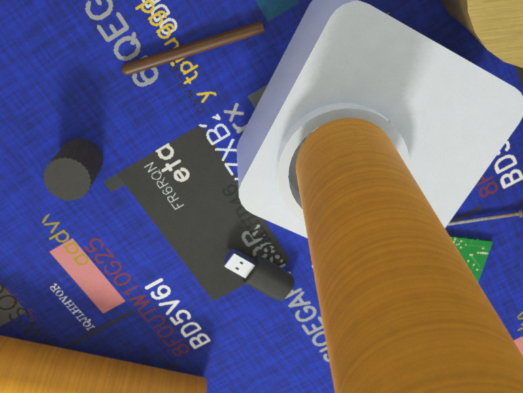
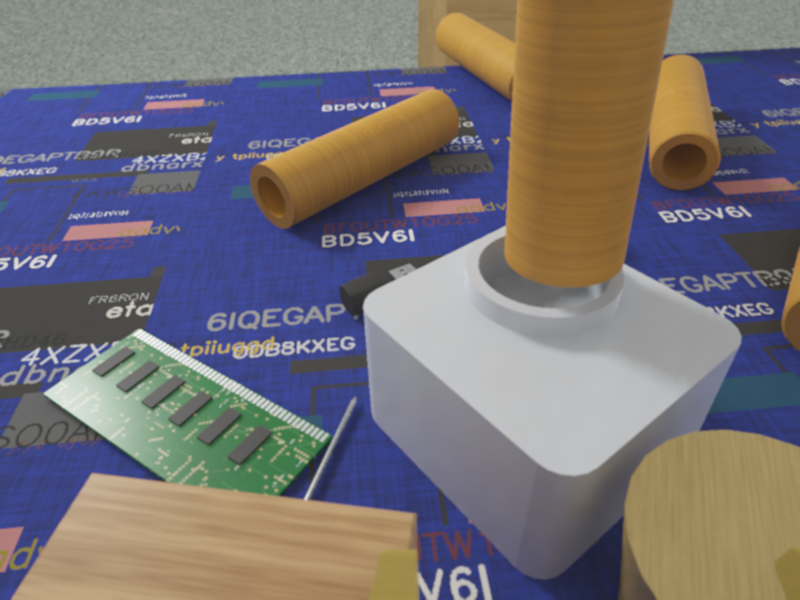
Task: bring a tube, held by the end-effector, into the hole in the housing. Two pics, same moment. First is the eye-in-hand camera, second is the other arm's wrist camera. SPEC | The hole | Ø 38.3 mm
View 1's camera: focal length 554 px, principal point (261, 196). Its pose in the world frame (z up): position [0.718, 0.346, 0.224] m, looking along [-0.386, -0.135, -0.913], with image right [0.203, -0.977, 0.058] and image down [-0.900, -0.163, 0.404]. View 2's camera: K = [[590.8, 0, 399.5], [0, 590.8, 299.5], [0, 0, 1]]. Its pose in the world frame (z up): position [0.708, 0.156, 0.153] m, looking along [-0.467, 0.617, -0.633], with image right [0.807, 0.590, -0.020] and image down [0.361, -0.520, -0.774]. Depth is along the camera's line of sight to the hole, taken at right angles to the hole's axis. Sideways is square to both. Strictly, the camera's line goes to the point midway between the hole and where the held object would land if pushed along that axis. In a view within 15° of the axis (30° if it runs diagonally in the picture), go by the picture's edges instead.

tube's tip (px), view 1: (345, 165)
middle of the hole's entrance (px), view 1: (343, 173)
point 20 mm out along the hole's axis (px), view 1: (356, 197)
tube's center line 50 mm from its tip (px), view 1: (376, 248)
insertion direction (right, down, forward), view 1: [-0.06, -0.40, 0.91]
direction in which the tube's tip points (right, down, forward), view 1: [-0.02, -0.46, 0.89]
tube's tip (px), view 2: (563, 254)
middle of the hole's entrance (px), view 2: (543, 266)
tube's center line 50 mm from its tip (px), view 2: (584, 75)
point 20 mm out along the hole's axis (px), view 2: (553, 207)
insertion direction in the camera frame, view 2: [0.02, 0.77, 0.63]
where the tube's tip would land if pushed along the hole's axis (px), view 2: (560, 269)
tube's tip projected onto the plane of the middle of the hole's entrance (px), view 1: (342, 160)
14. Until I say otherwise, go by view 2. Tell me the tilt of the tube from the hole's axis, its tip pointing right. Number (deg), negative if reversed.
3
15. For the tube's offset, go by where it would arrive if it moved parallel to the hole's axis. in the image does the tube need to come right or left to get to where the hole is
left
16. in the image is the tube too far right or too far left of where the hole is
too far right
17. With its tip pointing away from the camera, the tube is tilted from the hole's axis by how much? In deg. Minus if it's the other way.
-3
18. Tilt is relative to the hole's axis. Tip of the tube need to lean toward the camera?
No
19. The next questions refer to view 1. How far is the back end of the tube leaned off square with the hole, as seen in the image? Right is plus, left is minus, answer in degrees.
-4°
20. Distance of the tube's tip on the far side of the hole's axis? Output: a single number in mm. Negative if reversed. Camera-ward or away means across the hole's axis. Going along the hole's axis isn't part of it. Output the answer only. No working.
-4.6
